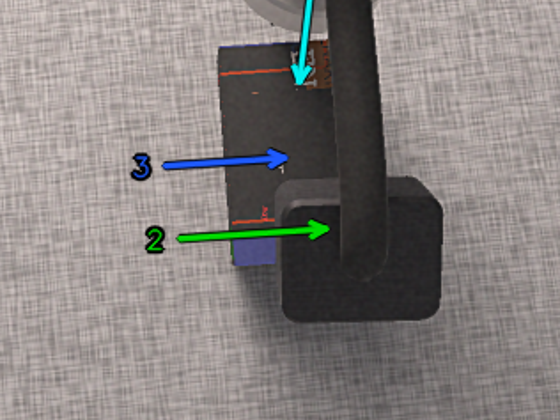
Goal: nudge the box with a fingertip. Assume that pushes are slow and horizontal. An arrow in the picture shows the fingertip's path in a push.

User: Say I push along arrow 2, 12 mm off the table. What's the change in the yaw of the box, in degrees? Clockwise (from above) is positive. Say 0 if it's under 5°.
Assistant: -39
